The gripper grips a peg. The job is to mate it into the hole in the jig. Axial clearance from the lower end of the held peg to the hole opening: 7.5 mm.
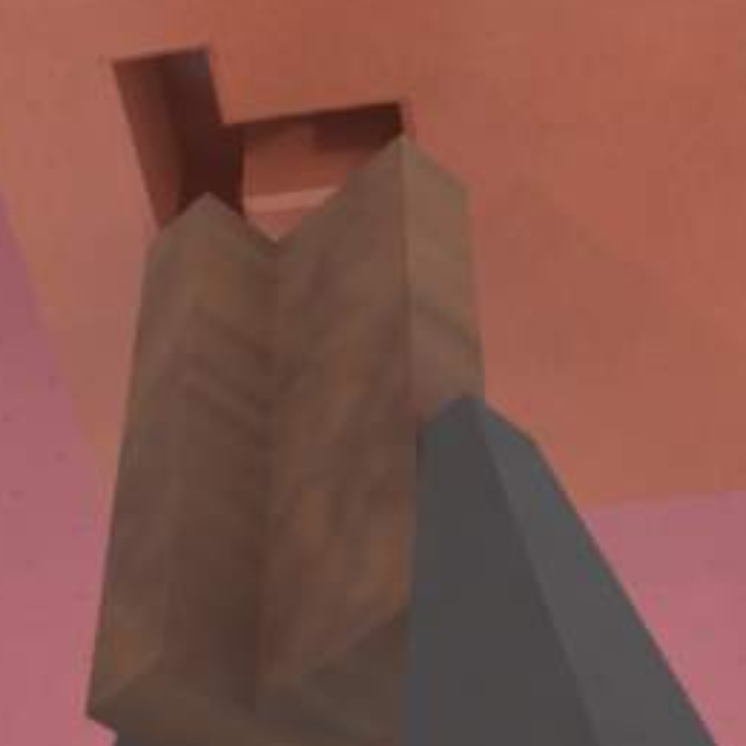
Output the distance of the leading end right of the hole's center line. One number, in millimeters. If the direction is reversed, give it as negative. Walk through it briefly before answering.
Leading end at (338, 240), hole at (272, 163)
Gap along the axis ≈ 7.5 mm
Pushed straight in, it lands at (338, 190)
Its miss has a component of 66.6 px right
Scale that way ≈ 11.18 px/mm
Offset = 66.6 / 11.18 = 6.0 mm
So: +6.0

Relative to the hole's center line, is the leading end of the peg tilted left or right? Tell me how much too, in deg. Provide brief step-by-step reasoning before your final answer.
Leading end at (338, 240)
50 mm back along its center line: (338, 700)
If it were straight, that would be at (338, 700)
The difference has a component of 0.0 px left
At about 15.21 px/mm, that's 0.0 / 15.21 = 0.0 mm
Its tail end leans asin(0.0 / 50) = 0° that way
So: 0°

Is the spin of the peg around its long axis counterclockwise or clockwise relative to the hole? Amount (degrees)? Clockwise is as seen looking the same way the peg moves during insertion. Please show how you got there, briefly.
Across its leading end, its midline runs from (236, 164) to (434, 312)
Matched to the hole, that would run from (315, 129) to (359, 342)
So it's rolled about 38° counterclockwise
So: 38° counterclockwise

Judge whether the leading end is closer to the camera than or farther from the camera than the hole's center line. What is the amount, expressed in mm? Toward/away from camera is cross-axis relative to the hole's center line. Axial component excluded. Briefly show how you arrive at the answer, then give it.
Leading end at (338, 240), hole at (272, 163)
Gap along the axis ≈ 7.5 mm
Pushed straight in, it lands at (338, 190)
Its miss has a component of 24.7 px farther from the camera
Scale that way ≈ 9.14 px/mm
Offset = 24.7 / 9.14 = 2.7 mm
So: 2.7 mm farther
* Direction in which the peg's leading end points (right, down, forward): [0.00, -0.62, 0.78]
